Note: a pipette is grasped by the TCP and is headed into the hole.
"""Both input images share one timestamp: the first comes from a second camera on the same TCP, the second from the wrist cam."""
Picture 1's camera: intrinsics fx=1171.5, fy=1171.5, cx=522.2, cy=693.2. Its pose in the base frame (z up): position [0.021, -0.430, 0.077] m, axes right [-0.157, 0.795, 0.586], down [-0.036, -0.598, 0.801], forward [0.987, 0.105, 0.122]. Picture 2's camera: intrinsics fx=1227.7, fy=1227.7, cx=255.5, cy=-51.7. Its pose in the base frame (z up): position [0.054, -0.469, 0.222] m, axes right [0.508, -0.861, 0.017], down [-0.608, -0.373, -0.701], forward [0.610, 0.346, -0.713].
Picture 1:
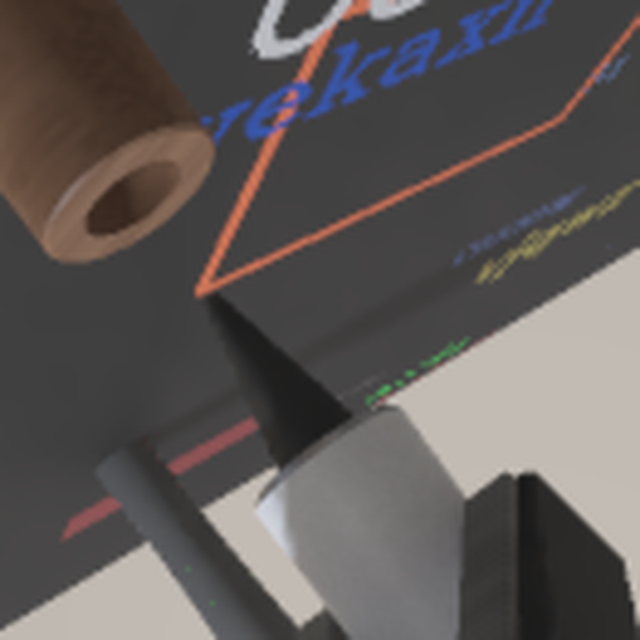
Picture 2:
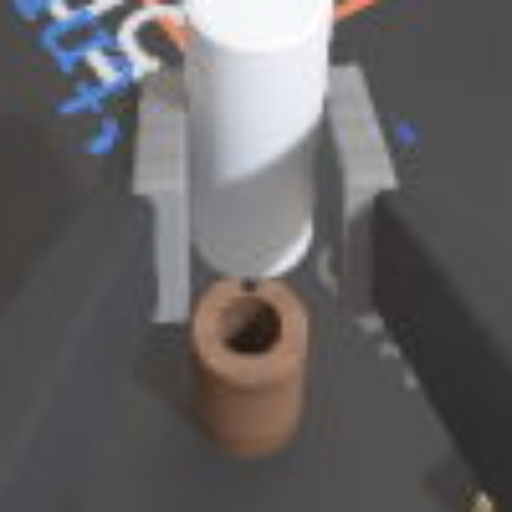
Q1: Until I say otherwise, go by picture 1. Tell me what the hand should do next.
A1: It's lined up and straight, so slide it straight in.
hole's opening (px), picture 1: (133, 199)
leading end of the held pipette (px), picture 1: (210, 299)
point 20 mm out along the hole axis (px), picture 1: (259, 370)
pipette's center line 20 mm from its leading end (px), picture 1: (333, 466)
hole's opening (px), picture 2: (249, 325)
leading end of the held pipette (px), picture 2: (249, 289)
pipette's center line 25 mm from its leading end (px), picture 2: (251, 204)
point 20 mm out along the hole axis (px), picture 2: (251, 264)
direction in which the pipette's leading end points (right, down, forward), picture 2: [-0.02, 0.70, 0.71]
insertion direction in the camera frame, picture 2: [-0.02, 0.70, 0.71]
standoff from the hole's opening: 12 mm
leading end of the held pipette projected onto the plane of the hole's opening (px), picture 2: (248, 324)
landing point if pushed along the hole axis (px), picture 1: (136, 197)
